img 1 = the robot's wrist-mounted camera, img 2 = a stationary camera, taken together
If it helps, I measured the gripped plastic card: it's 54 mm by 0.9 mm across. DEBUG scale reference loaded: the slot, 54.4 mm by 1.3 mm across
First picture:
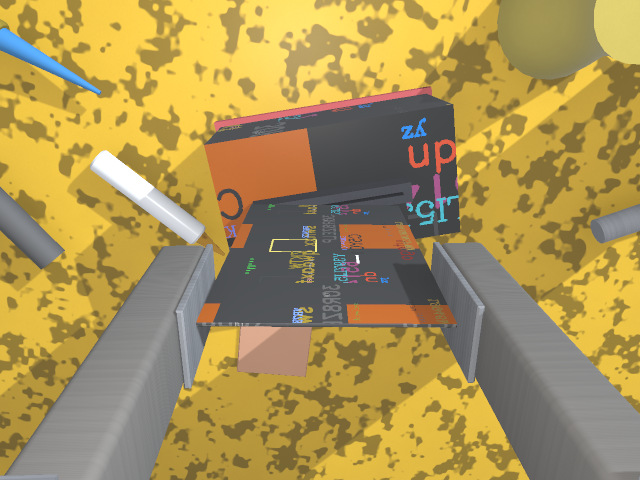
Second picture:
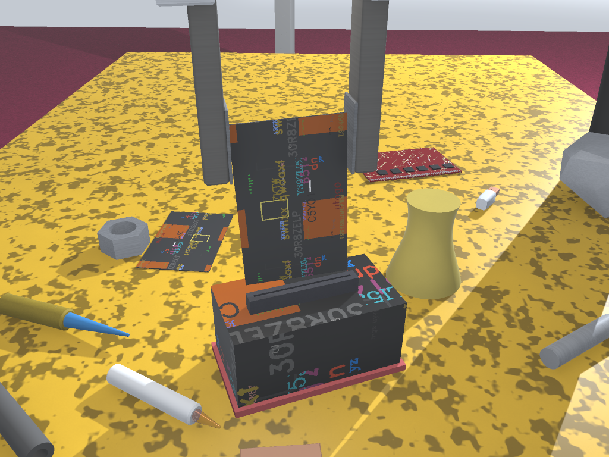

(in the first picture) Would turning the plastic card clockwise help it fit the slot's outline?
No.
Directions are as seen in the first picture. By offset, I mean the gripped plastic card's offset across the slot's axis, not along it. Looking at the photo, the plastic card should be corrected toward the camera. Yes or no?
No
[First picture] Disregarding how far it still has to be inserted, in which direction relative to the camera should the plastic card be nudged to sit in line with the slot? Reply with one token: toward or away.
away
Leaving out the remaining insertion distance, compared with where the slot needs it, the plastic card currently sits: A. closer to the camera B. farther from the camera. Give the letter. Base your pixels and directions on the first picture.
A
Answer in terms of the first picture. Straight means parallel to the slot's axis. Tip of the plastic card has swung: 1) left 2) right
2
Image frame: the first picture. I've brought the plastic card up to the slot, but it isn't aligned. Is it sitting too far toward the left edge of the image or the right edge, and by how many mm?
The left edge, 2.9 mm
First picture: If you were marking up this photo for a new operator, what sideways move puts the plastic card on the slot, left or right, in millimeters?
Right, 2.9 mm
